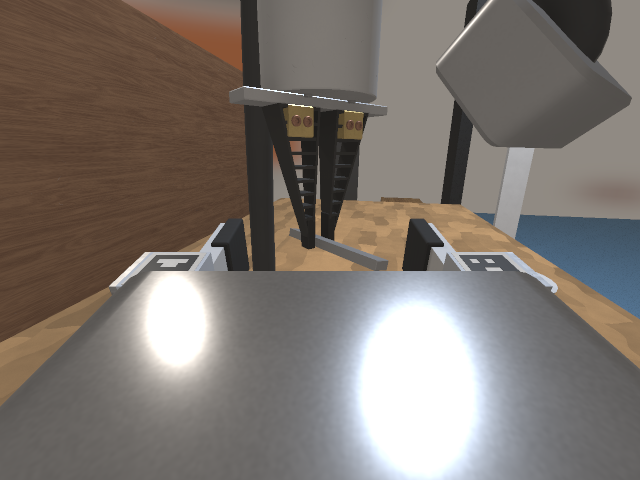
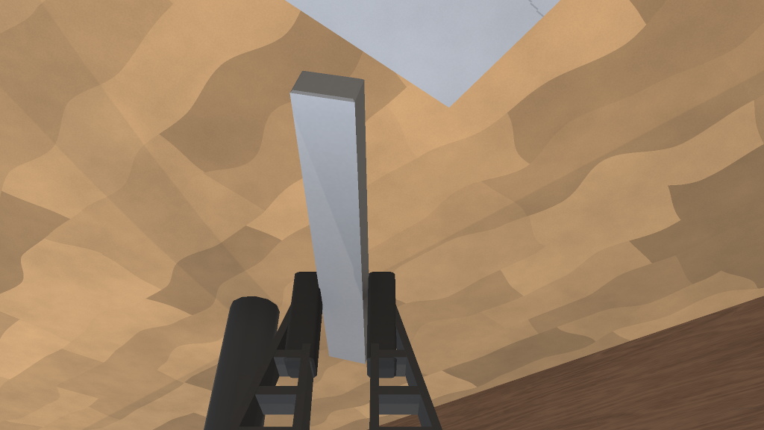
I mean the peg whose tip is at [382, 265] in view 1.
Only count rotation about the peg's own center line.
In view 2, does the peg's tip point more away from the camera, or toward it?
toward
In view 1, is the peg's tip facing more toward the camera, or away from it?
toward
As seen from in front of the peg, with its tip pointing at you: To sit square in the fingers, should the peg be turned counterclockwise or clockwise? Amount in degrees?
counterclockwise, 13 degrees
